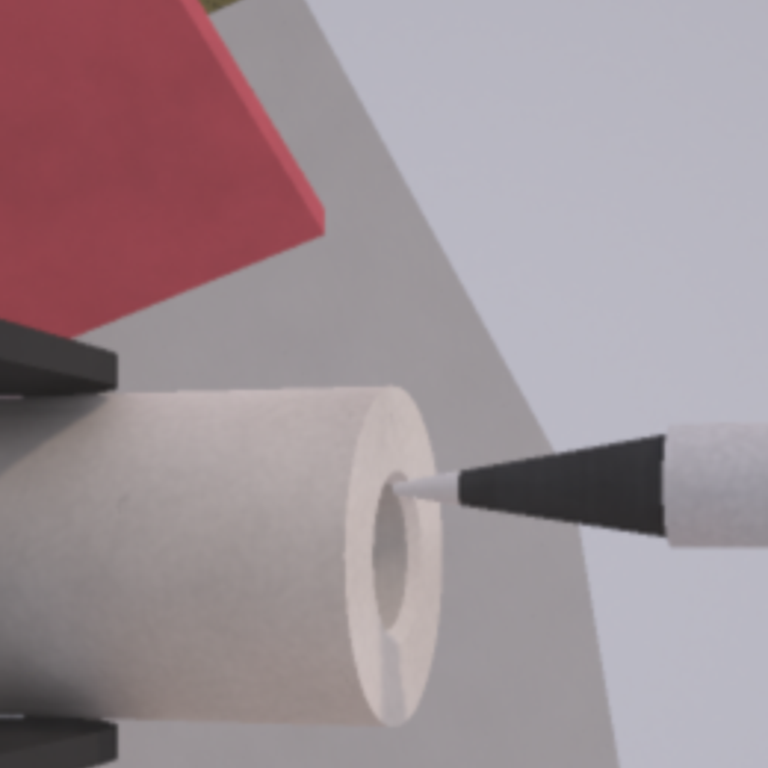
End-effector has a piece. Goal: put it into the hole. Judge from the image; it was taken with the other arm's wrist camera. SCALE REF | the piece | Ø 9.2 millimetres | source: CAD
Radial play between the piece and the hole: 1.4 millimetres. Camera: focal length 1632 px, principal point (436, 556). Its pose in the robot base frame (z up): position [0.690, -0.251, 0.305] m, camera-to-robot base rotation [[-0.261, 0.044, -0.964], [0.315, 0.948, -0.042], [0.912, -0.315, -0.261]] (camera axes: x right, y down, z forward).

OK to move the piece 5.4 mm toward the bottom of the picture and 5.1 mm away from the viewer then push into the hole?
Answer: Yes. It's already straight, so go ahead.

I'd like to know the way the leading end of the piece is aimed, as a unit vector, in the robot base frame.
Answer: [0.00, -0.32, -0.95]

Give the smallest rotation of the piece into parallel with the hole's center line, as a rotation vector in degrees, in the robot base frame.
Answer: [0, 0, 0]

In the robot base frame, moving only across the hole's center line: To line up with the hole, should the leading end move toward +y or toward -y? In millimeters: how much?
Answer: +y, 5.2 mm

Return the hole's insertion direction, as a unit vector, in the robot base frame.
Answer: [0.00, -0.32, -0.95]
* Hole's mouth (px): (398, 556)
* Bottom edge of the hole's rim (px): (398, 630)
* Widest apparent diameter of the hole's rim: 147 px
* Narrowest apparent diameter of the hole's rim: 42 px
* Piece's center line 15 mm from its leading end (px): (586, 486)
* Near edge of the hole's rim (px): (376, 558)
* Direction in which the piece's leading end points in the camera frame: [-0.97, 0.00, 0.26]
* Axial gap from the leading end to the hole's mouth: 1.3 mm
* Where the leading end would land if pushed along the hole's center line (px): (379, 489)
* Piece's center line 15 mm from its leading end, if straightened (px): (586, 486)
